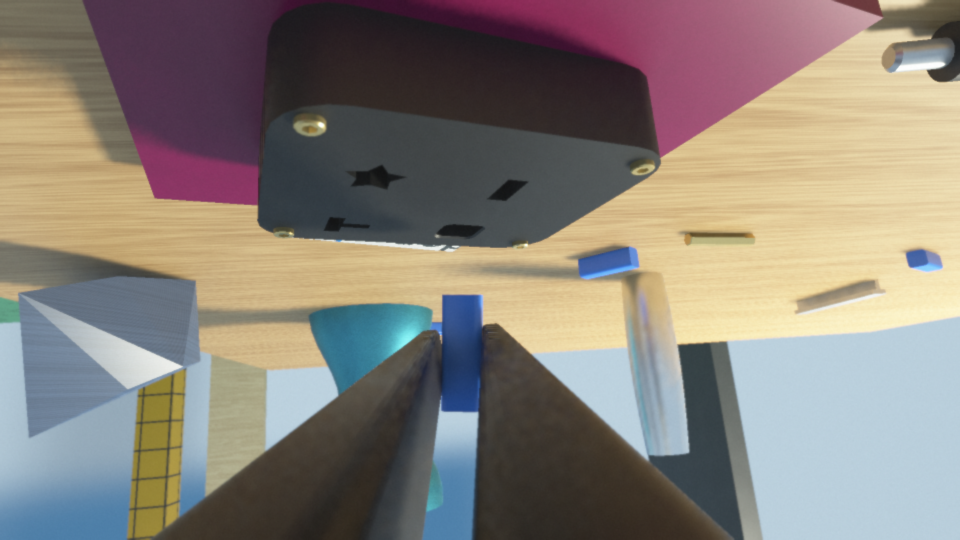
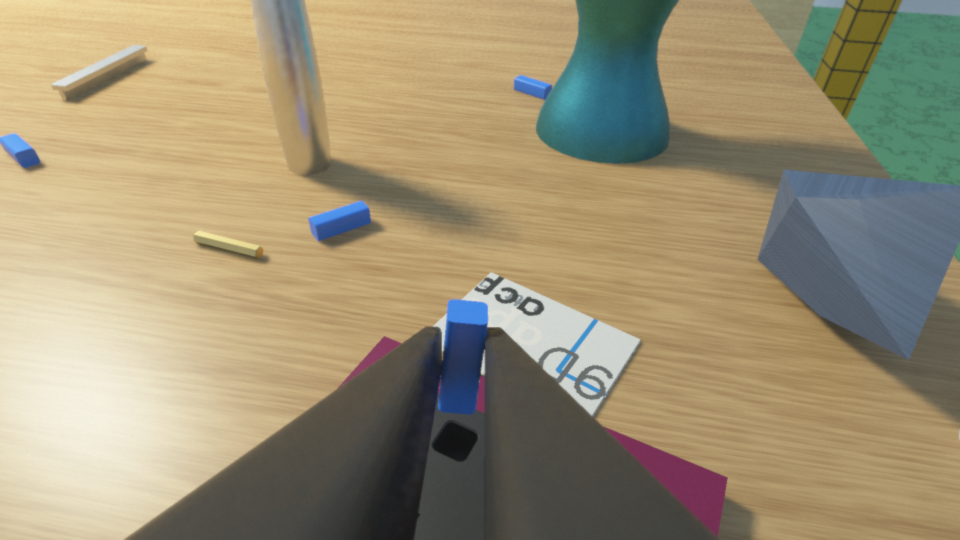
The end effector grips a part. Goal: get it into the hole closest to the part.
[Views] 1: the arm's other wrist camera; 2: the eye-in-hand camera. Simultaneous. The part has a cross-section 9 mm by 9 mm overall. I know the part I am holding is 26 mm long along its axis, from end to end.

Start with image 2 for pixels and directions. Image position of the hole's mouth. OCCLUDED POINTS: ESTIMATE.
[455, 440]
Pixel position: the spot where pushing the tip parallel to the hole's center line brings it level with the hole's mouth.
[457, 435]
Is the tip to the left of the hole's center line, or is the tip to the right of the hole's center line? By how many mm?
0.4 mm right
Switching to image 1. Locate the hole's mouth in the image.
[459, 232]
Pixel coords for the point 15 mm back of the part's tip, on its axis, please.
[462, 360]
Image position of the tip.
[462, 295]
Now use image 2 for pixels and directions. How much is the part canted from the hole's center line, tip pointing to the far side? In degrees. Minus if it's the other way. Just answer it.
-9.7
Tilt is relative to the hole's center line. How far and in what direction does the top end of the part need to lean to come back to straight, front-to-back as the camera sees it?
9.7° toward the camera
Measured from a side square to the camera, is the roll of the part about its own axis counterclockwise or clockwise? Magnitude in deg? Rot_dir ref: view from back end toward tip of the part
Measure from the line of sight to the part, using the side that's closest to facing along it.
2.7° counterclockwise
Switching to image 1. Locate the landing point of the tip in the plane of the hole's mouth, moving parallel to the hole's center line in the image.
[458, 233]
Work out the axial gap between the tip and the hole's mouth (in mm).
14.9
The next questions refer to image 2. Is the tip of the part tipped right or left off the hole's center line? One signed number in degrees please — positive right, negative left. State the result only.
-5.4
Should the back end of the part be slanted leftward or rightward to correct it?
It should be slanted leftward.
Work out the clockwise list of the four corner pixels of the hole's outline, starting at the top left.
[448, 419], [480, 433], [463, 462], [430, 447]
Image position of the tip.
[457, 400]
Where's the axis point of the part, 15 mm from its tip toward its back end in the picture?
[463, 351]
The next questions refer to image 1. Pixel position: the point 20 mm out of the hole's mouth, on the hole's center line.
[465, 315]
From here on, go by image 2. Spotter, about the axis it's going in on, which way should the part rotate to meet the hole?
Clockwise
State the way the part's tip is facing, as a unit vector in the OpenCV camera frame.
[-0.11, 0.87, 0.49]
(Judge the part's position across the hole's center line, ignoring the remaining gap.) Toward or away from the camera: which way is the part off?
Away from the camera
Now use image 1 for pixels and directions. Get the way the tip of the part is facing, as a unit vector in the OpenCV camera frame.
[0.00, -1.00, 0.06]
